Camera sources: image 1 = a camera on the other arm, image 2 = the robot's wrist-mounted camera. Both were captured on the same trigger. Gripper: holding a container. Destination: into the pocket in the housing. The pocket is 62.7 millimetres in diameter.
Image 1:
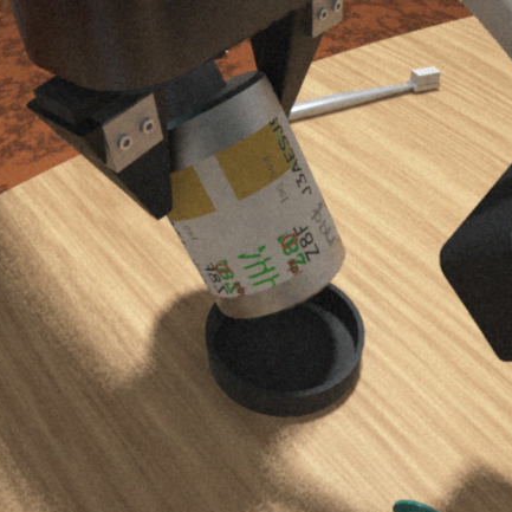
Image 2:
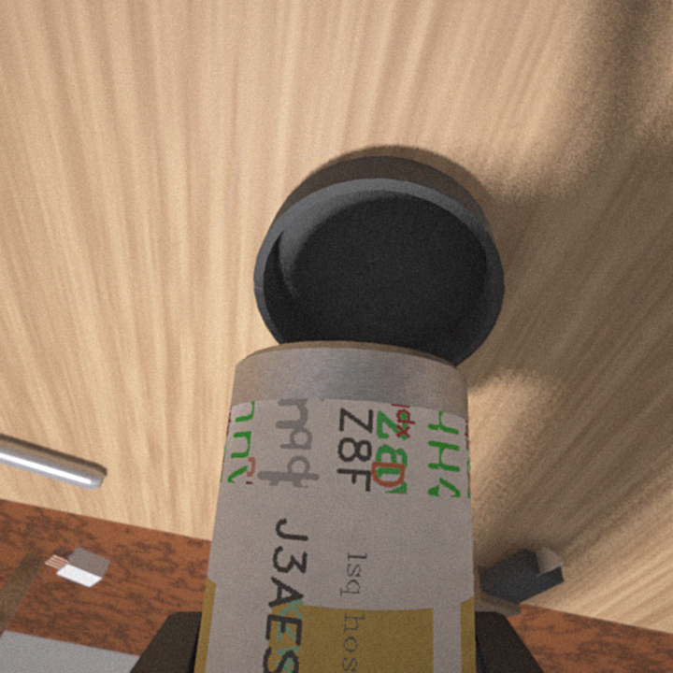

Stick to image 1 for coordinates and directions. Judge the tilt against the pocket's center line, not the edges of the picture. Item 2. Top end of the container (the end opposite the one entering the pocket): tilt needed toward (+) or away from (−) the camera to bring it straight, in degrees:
19°
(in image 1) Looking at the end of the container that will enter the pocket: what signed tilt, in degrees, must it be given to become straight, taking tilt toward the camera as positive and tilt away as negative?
-19°
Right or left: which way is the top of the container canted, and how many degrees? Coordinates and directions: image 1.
Left, 26 degrees
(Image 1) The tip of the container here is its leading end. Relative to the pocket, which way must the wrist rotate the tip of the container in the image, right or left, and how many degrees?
Left, 26 degrees
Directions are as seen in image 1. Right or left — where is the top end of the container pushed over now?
It is pushed over to the left.
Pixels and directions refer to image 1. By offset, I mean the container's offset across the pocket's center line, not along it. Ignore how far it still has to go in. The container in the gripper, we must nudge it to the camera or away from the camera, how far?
To the camera, 7 mm.
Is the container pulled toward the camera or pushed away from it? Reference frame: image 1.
pushed
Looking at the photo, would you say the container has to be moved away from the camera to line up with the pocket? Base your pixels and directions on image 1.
No
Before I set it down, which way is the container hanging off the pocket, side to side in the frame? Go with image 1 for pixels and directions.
Left
